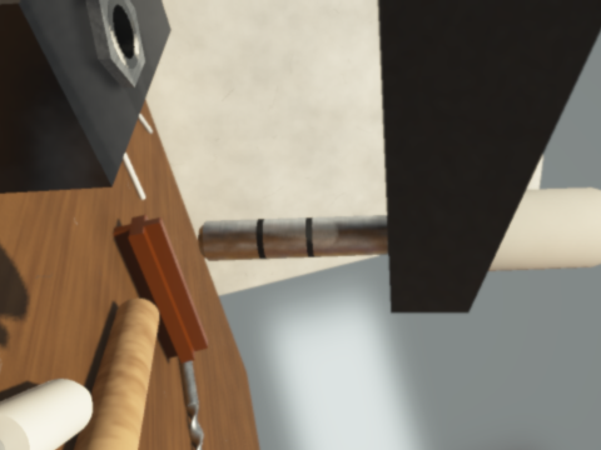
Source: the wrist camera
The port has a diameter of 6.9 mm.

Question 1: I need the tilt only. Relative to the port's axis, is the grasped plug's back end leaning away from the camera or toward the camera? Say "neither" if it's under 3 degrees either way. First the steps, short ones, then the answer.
If it were straight, the grasped plug would be seen about 73° from end-on
It's seen about 75° from end-on
Its back end leans 75 - 73 = 2° away from the camera, so its tip points toward the camera
Final answer: neither
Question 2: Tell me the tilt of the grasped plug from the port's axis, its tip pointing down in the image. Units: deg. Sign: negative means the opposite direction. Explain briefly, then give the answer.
Tip at [202, 241]
50 mm back along its center line: [516, 230]
If it were straight, that would be at [518, 222]
The difference has a component of 9.3 px down in the image
At about 6.2 px/mm, that's 9.3 / 6.2 = 1.5 mm
Its back end leans asin(1.5 / 50) = 2° that way, so its tip points up in the image
Final answer: -2
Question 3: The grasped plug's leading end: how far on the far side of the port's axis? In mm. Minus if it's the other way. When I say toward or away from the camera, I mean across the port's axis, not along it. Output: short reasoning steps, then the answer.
Tip at [202, 241], port at [123, 32]
Gap along the axis ≈ 5.9 mm
Pushed straight in, it lands at [164, 243]
Its miss has a component of 4.9 px away from the camera
Scale that way ≈ 2.51 px/mm
Offset = 4.9 / 2.51 = 2.0 mm
Final answer: 2.0
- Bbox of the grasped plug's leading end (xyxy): [198, 227, 205, 255]
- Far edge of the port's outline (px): [133, 36]
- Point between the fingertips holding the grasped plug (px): [426, 260]
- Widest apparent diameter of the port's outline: 56 px
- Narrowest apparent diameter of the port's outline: 18 px
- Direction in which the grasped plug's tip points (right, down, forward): [-1.00, 0.04, -0.05]
